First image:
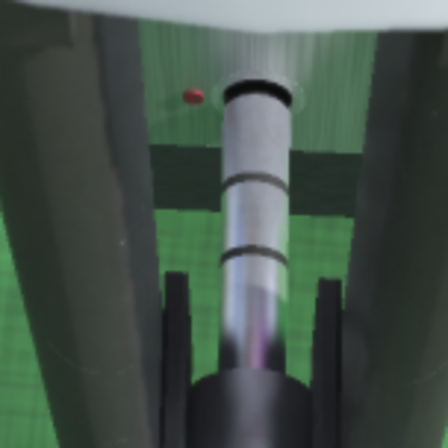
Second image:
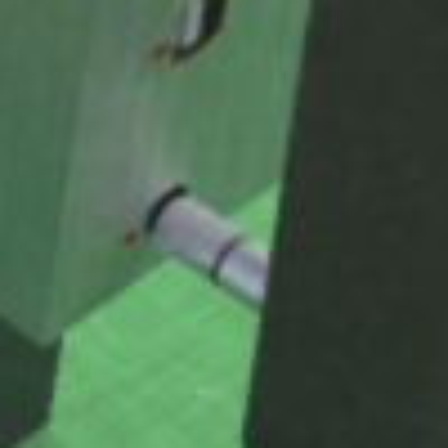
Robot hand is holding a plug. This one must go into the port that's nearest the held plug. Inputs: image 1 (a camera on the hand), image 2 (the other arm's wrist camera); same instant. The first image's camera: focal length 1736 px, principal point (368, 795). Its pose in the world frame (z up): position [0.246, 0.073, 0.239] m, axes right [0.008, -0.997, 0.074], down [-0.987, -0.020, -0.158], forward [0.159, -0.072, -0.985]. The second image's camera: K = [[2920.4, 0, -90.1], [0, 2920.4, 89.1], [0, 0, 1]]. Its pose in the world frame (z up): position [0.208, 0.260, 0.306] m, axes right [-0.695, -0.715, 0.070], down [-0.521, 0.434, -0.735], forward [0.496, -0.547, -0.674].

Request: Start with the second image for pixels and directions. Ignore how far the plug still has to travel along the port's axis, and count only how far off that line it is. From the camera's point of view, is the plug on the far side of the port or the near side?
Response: The far side

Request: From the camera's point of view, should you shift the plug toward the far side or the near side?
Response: The near side

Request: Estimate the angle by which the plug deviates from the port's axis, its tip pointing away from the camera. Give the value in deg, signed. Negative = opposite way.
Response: 2.6
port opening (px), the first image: (257, 98)
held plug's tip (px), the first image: (257, 106)
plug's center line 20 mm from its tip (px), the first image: (253, 297)
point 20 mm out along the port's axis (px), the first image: (253, 296)
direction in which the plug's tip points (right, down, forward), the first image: [0.00, -0.98, 0.22]
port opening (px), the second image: (166, 210)
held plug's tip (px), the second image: (166, 217)
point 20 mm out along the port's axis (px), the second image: (307, 313)
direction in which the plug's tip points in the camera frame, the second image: [-0.70, -0.48, 0.53]
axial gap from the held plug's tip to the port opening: 0.3 mm
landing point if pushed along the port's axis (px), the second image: (164, 216)
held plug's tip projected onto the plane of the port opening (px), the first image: (257, 103)
